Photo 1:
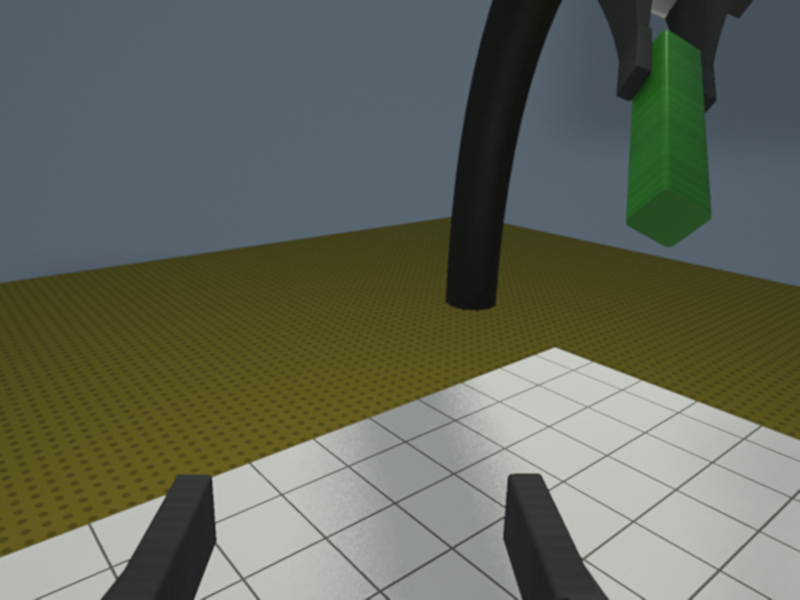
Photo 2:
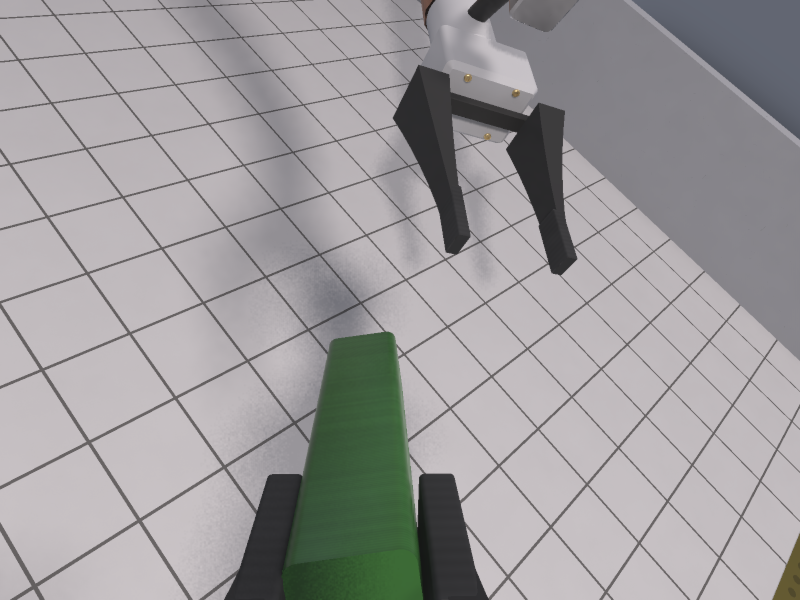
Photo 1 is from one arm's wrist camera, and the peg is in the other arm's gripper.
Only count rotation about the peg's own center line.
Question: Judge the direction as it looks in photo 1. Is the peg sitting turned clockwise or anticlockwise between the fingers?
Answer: clockwise
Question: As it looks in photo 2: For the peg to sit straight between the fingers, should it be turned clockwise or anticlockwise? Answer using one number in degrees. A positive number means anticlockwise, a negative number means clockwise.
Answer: -9
